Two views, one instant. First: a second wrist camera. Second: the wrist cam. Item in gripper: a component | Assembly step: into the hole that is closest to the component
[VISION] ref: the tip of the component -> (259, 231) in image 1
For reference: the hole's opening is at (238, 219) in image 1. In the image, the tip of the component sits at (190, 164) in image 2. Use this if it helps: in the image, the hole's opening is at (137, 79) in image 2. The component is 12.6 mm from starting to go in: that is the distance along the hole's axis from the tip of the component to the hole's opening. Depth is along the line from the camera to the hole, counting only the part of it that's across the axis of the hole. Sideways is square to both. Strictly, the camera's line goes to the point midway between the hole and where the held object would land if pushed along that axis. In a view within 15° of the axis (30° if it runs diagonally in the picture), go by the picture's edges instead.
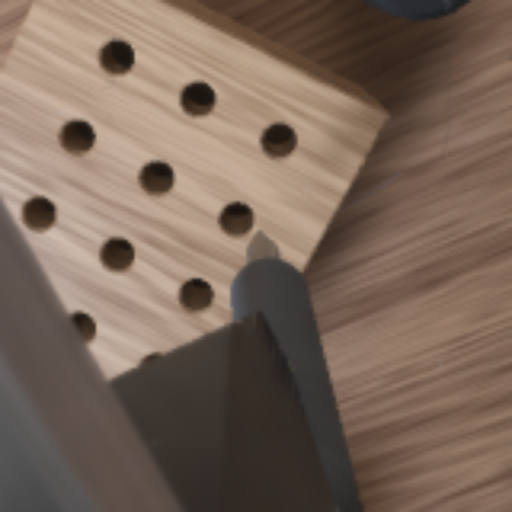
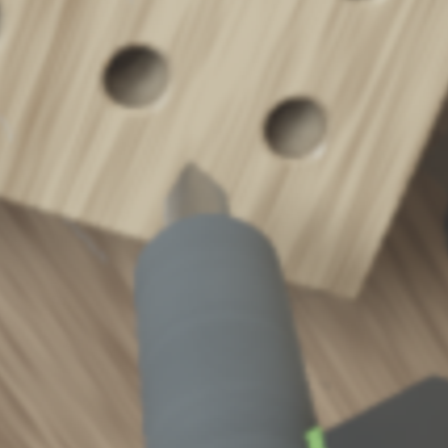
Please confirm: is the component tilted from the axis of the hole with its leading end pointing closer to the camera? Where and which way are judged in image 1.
Yes
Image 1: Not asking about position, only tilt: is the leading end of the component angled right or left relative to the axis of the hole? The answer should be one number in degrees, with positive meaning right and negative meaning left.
-3
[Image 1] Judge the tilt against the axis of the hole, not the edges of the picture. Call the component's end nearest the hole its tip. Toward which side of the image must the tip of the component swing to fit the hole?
Right
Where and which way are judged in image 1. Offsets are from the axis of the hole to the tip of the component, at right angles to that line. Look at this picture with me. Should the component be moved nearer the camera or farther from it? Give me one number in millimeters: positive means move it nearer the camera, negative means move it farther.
-2 mm
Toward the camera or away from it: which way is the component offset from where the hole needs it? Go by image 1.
Toward
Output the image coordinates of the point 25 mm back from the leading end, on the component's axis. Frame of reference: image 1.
(272, 316)
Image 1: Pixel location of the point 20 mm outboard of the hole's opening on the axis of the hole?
(236, 257)
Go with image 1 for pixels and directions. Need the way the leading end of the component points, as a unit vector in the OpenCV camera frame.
[0.02, -0.26, 0.97]
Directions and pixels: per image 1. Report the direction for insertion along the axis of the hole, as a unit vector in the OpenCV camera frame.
[0.08, -0.12, 0.99]
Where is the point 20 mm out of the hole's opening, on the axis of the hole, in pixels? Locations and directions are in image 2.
(182, 160)
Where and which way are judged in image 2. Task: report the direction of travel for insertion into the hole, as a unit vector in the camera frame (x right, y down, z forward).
[-0.11, -0.19, 0.98]
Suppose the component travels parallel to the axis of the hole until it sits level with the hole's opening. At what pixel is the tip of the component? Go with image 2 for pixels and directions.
(161, 113)
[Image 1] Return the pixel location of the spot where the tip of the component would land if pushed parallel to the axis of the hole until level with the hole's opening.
(258, 209)
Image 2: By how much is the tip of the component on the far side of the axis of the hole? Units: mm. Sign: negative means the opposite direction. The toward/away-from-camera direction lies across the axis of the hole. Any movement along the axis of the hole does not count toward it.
4
